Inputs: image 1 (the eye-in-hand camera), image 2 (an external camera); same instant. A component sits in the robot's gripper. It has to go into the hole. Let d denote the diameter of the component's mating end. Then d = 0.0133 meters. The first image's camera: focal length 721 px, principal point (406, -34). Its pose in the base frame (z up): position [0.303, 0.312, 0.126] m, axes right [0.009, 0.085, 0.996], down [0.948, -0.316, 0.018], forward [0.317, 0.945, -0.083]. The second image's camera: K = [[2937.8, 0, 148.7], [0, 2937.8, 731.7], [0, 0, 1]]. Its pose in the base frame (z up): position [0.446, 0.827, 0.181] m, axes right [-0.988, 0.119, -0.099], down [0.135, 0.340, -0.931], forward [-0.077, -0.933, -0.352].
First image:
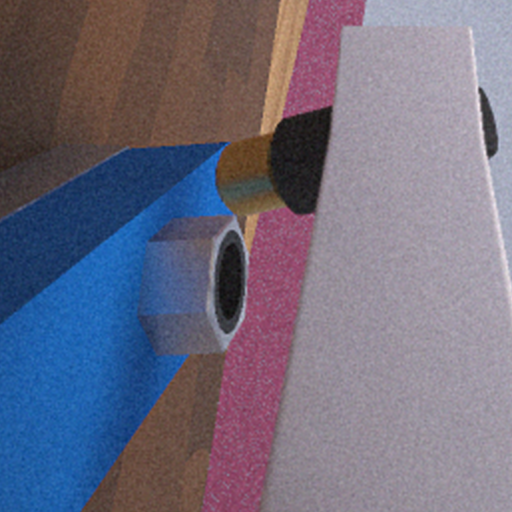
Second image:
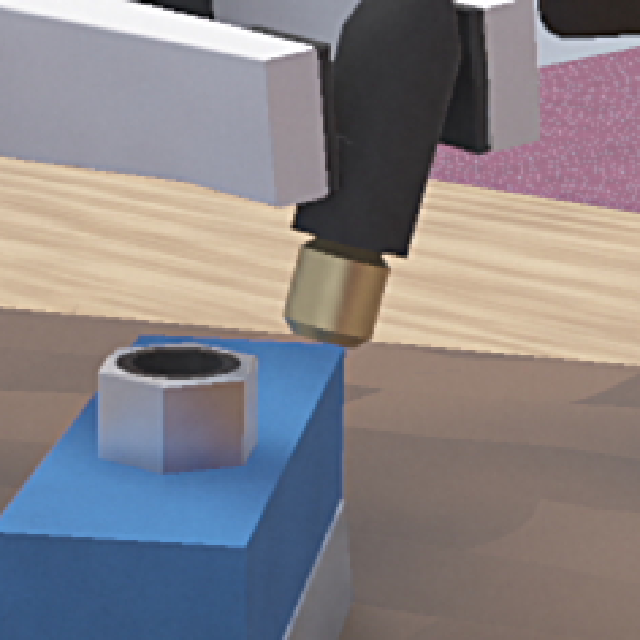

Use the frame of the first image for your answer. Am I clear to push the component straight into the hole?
Not yet. Tilt the component's tail end 7° toward the bottom of the picture and 15° to the far side, pivoting on its leading end. Move the component 17 mm toward the bottom of the picture and 11 mm to the far side. Then guide it straight in.
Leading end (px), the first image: (229, 181)
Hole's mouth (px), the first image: (230, 280)
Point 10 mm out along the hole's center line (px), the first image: (282, 277)
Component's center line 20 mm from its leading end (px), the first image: (326, 158)
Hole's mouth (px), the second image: (177, 362)
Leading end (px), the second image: (323, 340)
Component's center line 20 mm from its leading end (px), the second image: (359, 201)
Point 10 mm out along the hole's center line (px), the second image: (178, 293)
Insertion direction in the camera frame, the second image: [0.00, 0.93, 0.37]
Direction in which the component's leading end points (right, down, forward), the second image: [-0.24, 0.95, 0.21]
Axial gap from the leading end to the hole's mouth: 3 mm
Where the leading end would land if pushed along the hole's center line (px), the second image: (323, 362)
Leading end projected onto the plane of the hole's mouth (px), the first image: (213, 182)
